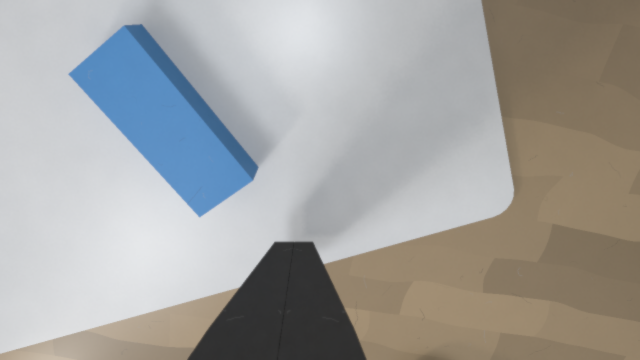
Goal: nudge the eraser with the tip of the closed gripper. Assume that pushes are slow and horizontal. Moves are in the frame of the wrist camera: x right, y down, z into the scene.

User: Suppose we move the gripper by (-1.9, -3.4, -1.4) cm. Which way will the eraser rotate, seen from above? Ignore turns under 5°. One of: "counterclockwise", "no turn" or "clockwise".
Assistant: counterclockwise
